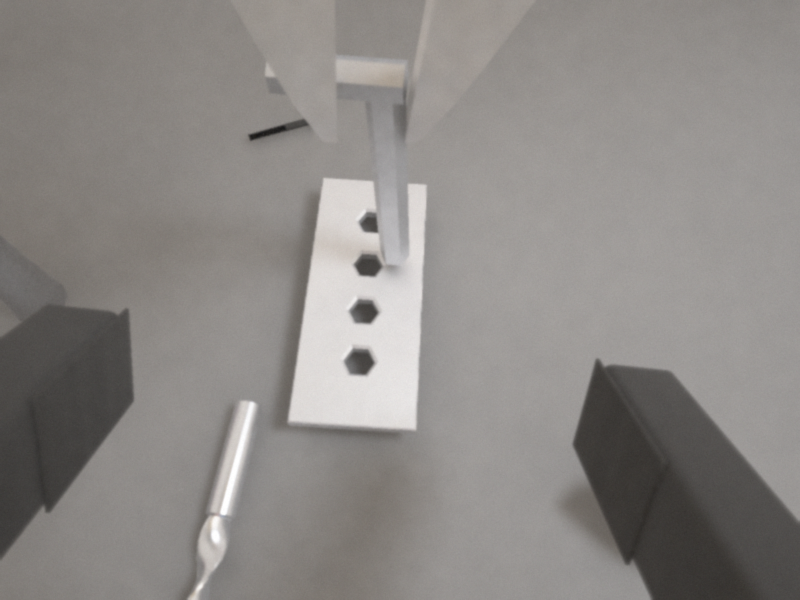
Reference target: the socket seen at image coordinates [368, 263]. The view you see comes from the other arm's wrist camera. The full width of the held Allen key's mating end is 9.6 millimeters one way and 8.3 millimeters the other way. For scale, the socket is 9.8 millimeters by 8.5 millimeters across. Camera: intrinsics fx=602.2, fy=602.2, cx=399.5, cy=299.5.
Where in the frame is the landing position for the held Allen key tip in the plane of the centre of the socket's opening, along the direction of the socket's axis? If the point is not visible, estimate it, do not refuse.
(394, 261)
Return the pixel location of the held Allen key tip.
(395, 254)
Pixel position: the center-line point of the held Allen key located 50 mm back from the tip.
(388, 150)
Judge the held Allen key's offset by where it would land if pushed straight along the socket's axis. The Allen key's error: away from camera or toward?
Away from the camera.
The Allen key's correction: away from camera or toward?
Toward the camera.
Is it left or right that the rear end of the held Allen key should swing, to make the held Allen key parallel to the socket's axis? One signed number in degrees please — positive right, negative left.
+3
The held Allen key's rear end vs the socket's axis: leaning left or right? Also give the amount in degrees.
left, 3 degrees
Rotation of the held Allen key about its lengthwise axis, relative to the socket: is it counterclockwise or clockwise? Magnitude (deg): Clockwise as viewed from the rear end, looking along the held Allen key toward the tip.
clockwise, 5 degrees
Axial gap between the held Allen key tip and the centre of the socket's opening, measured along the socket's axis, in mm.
4 mm
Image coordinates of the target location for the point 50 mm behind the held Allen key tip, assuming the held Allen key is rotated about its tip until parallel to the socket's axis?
(400, 150)
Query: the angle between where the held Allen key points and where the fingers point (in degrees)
15 degrees
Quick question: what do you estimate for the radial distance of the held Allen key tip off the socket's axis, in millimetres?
9 mm
